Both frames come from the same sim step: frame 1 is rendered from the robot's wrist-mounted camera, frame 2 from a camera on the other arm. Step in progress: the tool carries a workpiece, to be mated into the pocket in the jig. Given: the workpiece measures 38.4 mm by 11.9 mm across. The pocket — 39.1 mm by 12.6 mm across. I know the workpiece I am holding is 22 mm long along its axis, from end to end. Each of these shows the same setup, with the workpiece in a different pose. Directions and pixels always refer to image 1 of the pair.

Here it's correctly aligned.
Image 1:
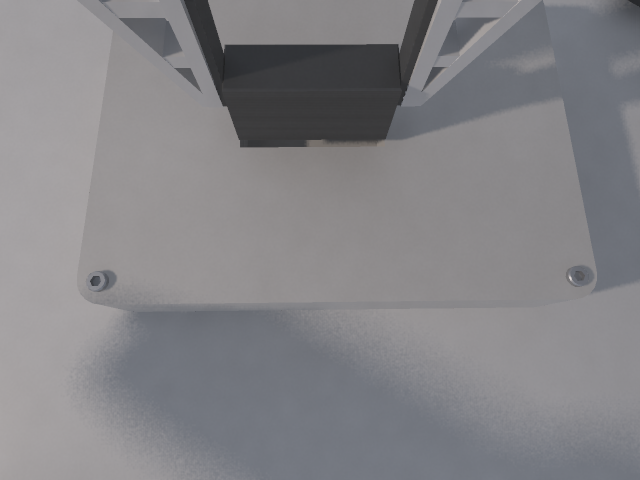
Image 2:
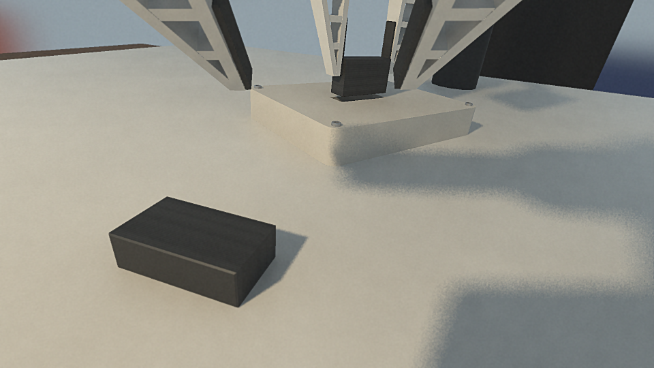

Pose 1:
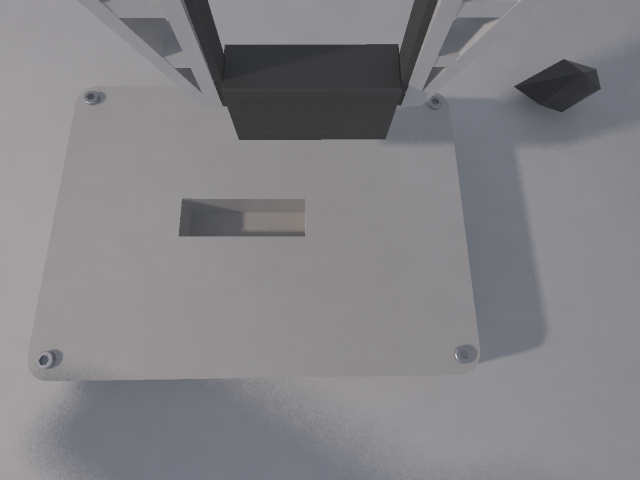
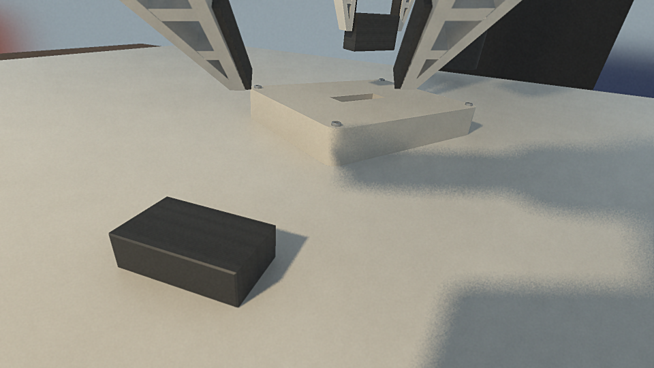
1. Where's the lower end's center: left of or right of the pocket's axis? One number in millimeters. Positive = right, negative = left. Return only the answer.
23.3
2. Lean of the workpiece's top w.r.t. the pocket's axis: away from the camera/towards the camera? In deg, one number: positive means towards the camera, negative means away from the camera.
2
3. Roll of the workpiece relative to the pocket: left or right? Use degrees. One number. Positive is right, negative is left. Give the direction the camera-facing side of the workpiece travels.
0
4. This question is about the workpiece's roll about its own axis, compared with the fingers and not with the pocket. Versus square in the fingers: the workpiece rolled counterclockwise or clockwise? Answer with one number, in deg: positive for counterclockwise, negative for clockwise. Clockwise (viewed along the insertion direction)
0
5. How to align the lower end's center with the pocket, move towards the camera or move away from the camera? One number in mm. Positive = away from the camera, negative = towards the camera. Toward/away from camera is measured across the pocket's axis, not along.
-14.6
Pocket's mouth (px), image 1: [243, 217]
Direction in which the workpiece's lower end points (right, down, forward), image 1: [-0.01, 0.27, 0.96]

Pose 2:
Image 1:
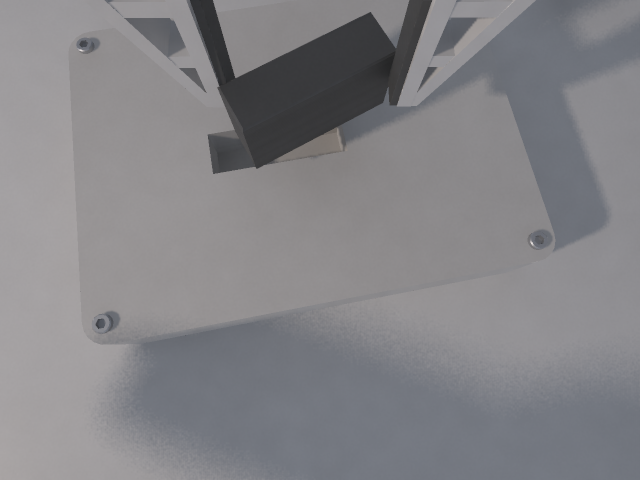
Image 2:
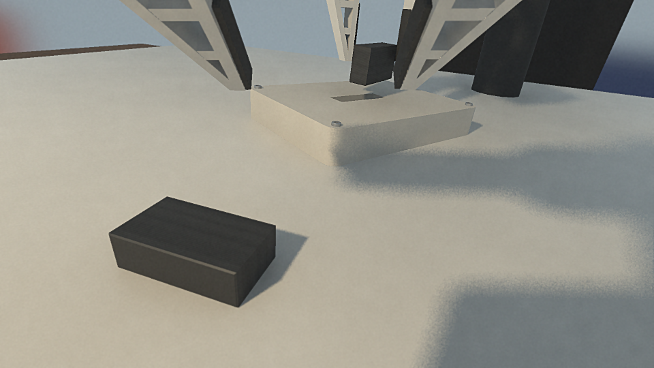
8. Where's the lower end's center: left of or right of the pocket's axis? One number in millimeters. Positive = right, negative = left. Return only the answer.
9.8
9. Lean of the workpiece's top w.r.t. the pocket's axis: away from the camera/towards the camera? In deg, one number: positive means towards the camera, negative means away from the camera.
2
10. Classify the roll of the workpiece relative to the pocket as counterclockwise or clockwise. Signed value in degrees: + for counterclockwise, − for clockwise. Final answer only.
19
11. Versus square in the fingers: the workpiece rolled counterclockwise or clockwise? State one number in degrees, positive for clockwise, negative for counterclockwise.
-29
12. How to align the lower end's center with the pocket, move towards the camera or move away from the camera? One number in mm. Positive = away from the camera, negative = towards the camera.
-0.9
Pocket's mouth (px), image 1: [277, 142]
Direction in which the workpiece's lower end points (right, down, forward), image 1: [-0.01, 0.22, 0.98]

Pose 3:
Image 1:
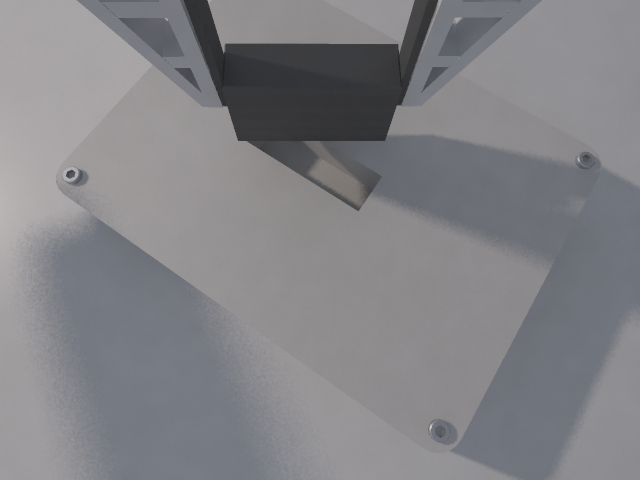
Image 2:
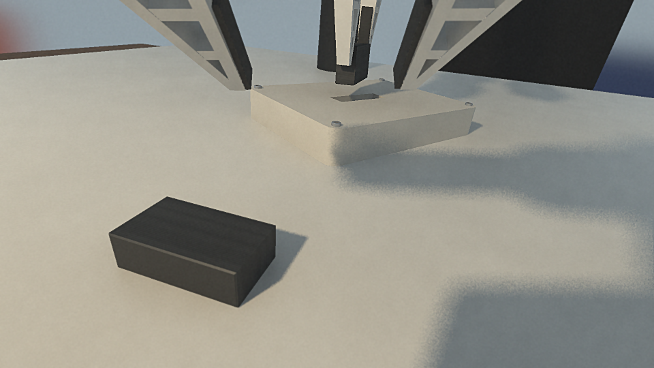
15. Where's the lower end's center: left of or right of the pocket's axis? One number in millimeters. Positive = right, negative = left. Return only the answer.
0.0
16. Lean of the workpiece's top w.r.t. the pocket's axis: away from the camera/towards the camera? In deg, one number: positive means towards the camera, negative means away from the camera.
-2
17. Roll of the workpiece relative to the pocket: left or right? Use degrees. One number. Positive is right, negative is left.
35
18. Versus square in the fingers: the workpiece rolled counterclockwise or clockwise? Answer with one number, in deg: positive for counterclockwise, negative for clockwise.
0
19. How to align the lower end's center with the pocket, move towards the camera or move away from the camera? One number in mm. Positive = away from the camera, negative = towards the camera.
-5.5
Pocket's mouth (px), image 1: [312, 157]
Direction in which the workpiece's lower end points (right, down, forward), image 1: [-0.02, 0.32, 0.95]
